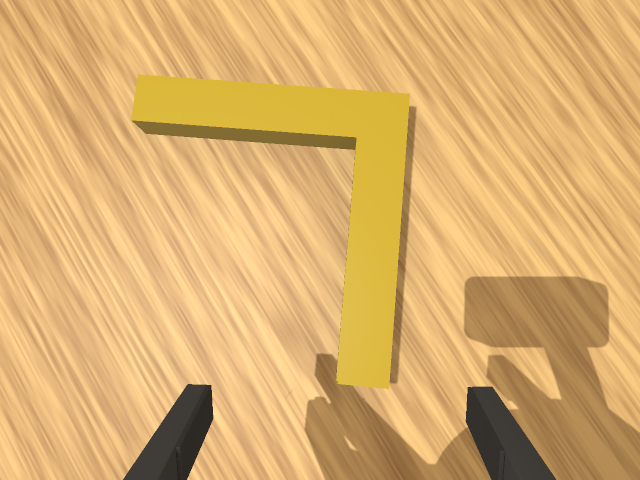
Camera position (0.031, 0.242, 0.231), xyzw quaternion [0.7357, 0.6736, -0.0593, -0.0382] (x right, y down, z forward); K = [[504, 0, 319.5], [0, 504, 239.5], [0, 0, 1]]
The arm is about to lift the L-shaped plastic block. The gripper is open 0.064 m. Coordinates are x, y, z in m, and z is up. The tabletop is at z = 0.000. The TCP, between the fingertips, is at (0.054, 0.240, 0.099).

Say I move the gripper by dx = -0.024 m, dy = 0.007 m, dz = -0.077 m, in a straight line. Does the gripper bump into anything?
No.

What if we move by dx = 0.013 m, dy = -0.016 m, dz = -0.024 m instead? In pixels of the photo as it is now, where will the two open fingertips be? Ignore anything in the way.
(183, 436) and (398, 439)
